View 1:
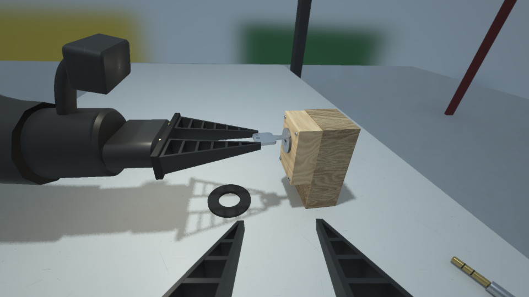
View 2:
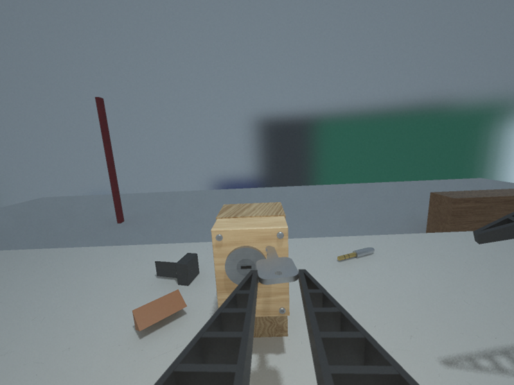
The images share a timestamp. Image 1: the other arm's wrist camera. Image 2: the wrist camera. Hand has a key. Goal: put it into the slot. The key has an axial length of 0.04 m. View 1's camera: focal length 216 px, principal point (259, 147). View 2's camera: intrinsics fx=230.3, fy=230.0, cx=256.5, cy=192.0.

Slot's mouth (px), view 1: (285, 140)
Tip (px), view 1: (290, 136)
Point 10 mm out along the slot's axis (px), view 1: (277, 140)
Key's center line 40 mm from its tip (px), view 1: (254, 139)
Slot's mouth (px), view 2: (246, 267)
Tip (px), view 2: (268, 247)
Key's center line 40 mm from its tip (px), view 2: (280, 280)
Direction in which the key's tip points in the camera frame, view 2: [-0.10, -0.19, 0.98]
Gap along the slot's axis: 0.3 mm
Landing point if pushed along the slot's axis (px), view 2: (268, 247)
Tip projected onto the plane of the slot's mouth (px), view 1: (290, 136)
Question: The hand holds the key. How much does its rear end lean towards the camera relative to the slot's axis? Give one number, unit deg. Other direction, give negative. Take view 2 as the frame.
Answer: 1
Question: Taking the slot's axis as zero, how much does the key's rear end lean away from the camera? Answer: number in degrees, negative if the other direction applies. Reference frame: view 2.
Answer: -1
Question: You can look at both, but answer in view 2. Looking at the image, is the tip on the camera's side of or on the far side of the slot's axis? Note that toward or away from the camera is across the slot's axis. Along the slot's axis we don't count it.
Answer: Camera's side
